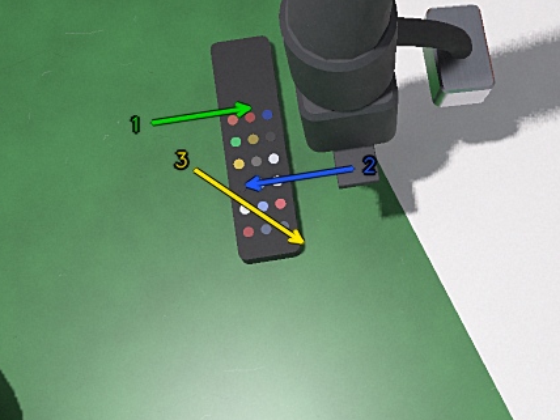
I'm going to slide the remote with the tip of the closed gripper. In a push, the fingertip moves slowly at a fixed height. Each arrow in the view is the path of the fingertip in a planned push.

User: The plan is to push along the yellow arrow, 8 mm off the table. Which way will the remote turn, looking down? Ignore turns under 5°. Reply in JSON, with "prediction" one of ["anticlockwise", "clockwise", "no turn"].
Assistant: {"prediction": "anticlockwise"}
